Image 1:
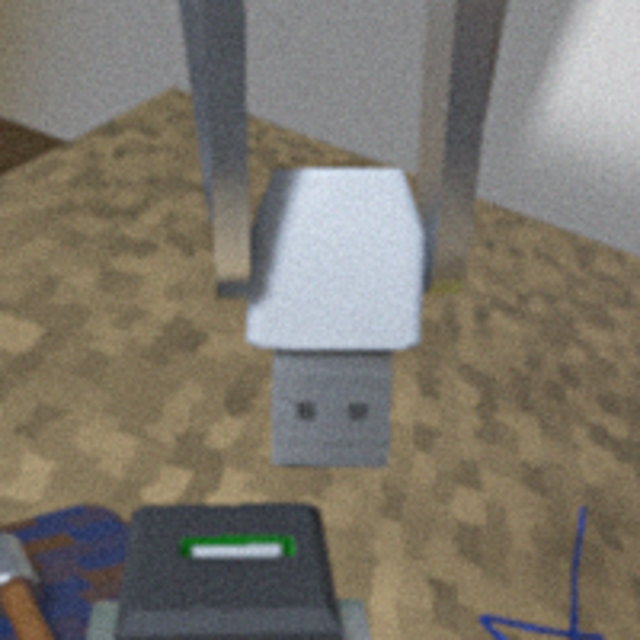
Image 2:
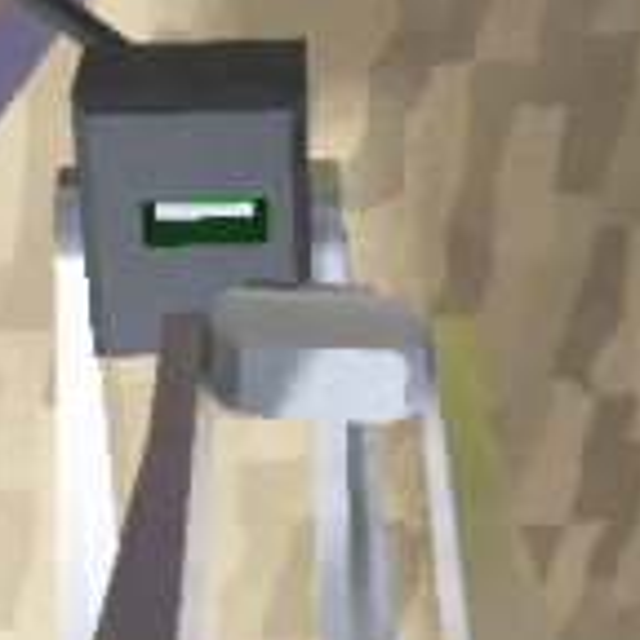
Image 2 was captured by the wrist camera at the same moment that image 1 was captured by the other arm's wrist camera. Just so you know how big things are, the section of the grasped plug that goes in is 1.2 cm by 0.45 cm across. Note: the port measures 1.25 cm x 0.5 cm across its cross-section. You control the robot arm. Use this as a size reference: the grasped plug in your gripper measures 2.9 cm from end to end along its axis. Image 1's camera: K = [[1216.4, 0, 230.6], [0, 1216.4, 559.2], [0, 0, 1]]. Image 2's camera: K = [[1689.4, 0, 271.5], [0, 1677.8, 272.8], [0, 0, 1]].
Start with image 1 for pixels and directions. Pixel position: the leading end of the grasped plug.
(329, 465)
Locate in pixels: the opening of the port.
(236, 546)
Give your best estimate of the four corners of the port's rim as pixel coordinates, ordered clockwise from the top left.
(180, 537), (291, 535), (294, 555), (179, 557)
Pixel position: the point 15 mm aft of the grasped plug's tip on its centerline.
(333, 317)
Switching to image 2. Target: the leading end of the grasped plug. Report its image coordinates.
(307, 305)
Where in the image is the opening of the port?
(205, 222)
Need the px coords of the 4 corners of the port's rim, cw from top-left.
(139, 201), (268, 197), (269, 243), (143, 247)
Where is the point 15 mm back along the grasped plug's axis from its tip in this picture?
(314, 342)
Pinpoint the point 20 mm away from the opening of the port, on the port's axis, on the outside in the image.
(197, 319)
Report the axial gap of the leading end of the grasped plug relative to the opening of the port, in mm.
11.1
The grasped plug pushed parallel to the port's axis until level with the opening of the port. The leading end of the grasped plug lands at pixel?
(305, 253)
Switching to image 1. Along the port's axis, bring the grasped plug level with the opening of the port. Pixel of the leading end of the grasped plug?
(327, 559)
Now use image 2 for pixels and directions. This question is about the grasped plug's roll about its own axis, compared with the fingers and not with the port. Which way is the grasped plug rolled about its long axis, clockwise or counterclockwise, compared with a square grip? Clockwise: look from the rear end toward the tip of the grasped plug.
clockwise
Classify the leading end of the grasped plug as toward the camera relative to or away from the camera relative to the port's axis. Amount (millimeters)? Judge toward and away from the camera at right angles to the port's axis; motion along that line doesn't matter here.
3.1 mm away
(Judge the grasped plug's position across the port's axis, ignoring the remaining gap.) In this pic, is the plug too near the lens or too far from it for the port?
Too far
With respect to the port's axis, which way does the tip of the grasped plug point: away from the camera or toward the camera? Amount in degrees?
16 degrees away
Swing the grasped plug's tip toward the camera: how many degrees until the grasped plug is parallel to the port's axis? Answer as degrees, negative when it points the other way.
+16
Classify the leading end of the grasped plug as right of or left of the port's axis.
right
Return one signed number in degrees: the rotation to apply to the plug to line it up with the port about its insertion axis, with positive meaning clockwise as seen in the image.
-4
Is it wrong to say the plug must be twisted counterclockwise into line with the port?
No
